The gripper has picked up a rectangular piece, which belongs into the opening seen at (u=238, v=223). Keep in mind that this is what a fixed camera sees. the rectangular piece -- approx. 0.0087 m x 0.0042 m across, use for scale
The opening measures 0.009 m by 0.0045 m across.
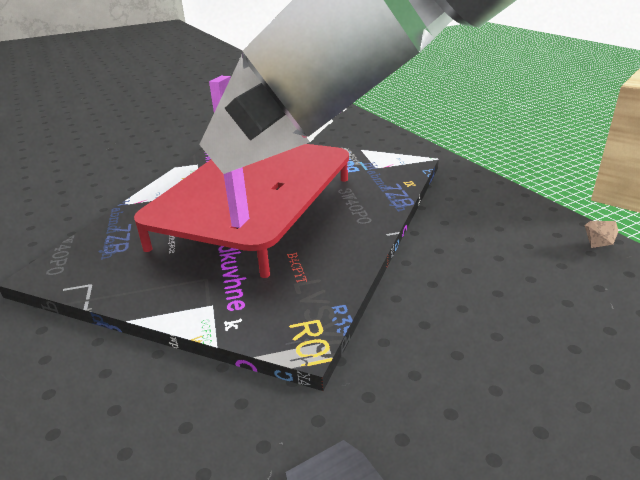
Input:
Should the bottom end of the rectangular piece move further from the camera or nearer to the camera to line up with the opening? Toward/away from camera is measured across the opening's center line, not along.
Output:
Further
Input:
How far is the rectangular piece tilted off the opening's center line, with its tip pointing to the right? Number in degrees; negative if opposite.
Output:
0
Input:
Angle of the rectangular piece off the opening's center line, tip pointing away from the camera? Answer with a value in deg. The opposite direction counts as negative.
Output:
0
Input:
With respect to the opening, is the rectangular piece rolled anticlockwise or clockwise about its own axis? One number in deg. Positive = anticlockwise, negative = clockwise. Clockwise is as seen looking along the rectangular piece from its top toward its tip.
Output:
0
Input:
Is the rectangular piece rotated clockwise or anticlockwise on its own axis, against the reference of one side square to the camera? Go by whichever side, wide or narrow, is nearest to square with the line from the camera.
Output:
Clockwise
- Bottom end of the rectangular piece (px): (240, 222)
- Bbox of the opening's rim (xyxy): [229, 218, 246, 228]
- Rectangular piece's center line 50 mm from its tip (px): (225, 115)
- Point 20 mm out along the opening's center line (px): (232, 188)
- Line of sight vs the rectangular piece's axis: 60°
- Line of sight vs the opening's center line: 61°
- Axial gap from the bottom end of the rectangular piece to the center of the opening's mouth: 15 mm
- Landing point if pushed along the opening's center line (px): (244, 250)
